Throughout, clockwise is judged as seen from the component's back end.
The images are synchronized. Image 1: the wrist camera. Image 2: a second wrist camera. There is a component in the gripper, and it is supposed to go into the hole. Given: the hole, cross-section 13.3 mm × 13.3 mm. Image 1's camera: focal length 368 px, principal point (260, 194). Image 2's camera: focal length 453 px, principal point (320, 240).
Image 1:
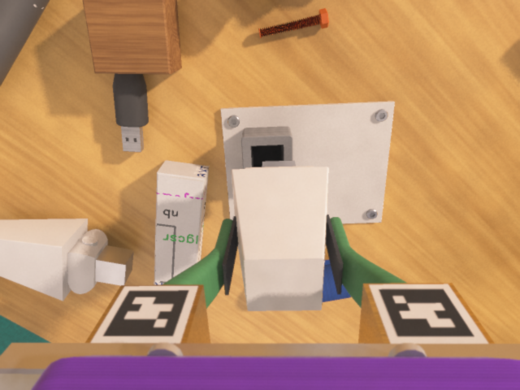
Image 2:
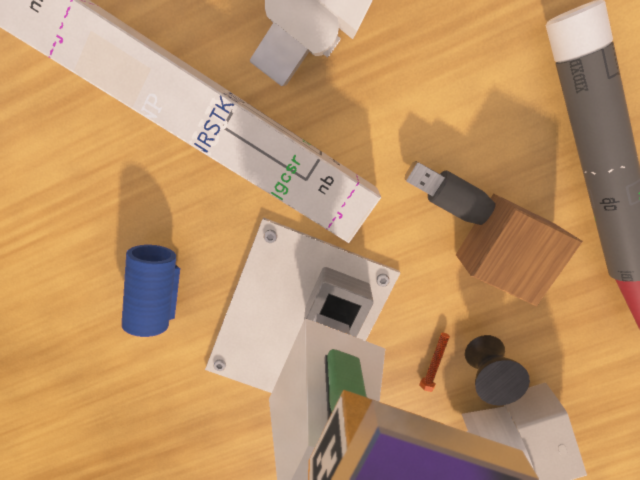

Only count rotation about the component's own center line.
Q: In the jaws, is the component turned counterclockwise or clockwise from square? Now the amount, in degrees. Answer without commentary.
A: 0 degrees
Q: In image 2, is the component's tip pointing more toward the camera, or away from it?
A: away
